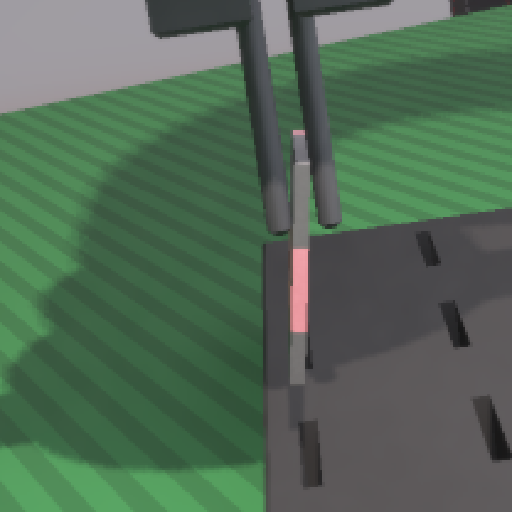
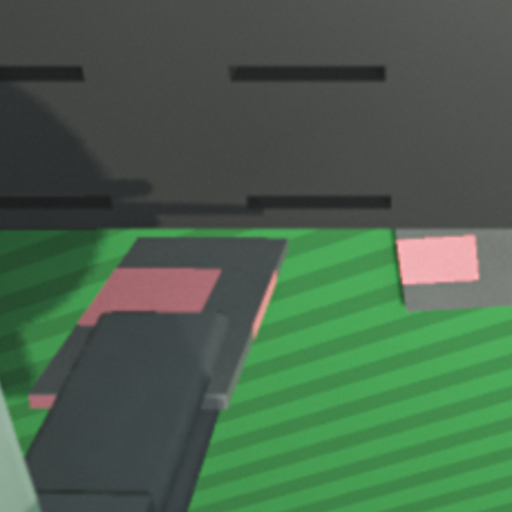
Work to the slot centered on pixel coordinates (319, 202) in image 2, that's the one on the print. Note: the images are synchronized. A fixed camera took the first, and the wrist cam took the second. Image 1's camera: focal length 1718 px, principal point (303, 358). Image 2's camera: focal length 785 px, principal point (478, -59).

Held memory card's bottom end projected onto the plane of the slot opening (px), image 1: (304, 414)
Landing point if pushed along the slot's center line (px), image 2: (228, 204)
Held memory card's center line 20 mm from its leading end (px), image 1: (298, 228)
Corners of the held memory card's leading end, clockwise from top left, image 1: (287, 335), (301, 336), (305, 386), (290, 386)
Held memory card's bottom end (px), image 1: (295, 360)
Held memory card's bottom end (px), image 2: (213, 242)
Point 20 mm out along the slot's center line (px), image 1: (289, 318)
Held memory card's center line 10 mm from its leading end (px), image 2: (191, 283)
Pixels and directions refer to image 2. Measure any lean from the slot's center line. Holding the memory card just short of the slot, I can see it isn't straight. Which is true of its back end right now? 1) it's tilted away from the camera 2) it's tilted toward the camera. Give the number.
2
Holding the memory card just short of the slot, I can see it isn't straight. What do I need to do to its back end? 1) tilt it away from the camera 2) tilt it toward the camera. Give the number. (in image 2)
1
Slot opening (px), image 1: (310, 452)
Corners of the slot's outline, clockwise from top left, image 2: (245, 195), (391, 195), (391, 208), (247, 209)
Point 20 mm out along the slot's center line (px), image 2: (295, 296)
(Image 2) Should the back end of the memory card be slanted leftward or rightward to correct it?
It should be slanted rightward.
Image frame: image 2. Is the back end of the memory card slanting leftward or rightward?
It slants leftward.
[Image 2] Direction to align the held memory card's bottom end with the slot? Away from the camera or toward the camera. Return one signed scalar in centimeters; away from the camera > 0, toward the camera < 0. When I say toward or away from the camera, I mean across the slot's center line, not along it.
-0.55
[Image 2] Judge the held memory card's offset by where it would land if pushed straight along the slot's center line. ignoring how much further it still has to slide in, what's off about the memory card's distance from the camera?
it's too far
